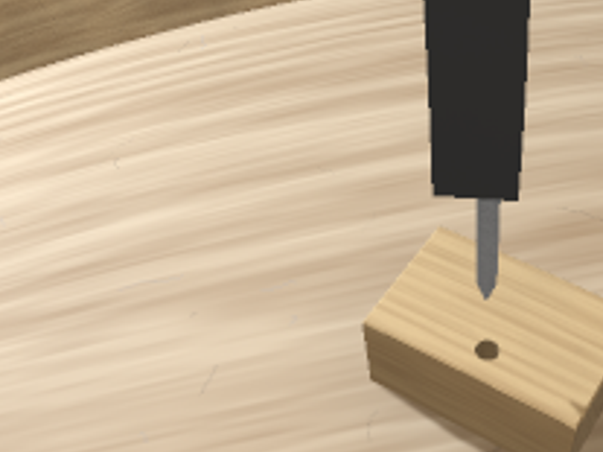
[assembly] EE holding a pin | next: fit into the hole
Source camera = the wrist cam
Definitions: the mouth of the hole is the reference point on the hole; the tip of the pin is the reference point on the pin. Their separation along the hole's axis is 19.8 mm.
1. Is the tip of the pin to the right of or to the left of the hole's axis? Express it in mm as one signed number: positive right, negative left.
-1
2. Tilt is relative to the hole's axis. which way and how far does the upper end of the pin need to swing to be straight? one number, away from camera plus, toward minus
+5°
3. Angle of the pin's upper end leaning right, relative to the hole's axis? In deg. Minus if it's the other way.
0
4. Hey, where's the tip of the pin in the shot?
(486, 299)
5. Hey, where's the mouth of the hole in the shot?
(487, 350)
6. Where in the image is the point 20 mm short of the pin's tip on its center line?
(487, 244)
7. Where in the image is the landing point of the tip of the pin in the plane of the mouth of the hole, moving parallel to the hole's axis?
(483, 349)
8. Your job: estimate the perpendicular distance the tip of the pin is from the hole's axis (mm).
1
